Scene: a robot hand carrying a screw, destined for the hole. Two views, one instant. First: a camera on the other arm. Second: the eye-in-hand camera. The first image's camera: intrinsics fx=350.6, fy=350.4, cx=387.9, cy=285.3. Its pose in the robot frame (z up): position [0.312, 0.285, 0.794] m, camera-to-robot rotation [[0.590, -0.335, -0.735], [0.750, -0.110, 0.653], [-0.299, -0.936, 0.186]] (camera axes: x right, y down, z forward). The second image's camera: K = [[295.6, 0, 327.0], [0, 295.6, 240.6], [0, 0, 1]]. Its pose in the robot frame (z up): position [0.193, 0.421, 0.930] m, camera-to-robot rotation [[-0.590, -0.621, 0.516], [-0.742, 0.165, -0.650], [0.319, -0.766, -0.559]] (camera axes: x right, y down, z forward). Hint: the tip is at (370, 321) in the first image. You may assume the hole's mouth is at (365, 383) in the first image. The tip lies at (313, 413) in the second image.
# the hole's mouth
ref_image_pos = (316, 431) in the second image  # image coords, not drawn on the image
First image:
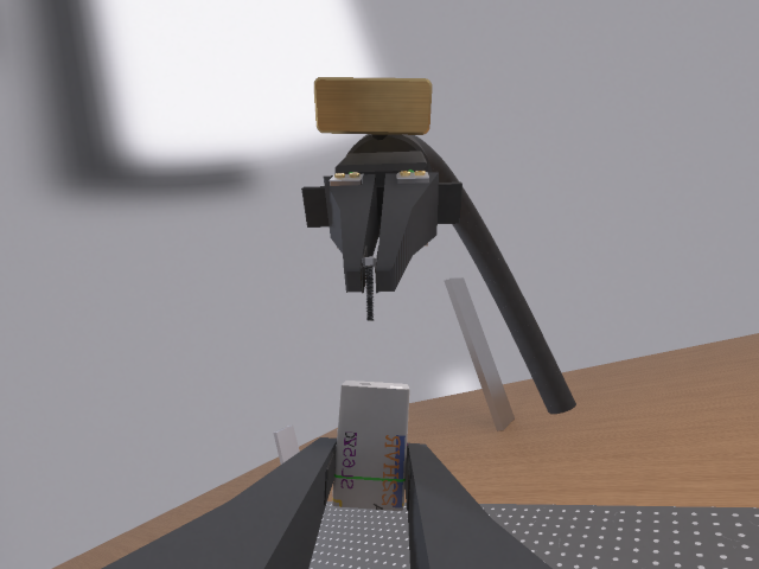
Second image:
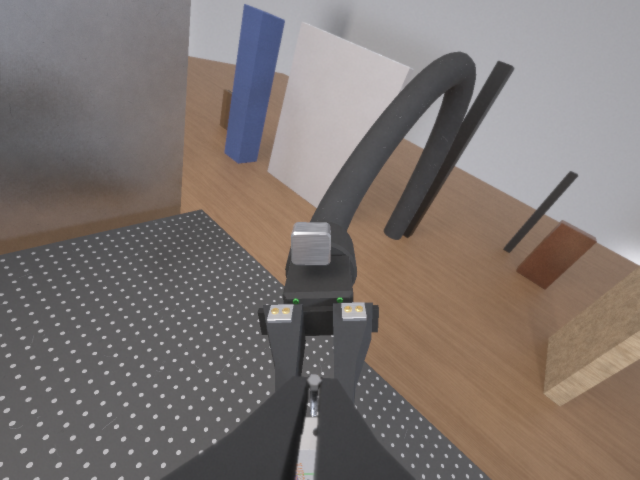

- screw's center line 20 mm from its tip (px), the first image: (369, 263)
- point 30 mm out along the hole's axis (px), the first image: (371, 293)
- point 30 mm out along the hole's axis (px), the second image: (312, 396)
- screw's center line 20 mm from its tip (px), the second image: (314, 383)
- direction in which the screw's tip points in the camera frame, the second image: [-0.04, 0.86, 0.51]
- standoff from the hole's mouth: 20.8 mm
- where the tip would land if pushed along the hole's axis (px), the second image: (316, 436)
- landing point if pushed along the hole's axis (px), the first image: (366, 383)
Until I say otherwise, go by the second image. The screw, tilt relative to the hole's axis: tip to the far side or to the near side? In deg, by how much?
near side, 2°
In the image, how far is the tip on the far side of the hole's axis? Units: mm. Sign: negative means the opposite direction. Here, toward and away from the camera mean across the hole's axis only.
-1.9
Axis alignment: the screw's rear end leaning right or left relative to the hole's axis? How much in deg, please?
right, 5°
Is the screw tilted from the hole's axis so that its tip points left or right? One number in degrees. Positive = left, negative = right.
5
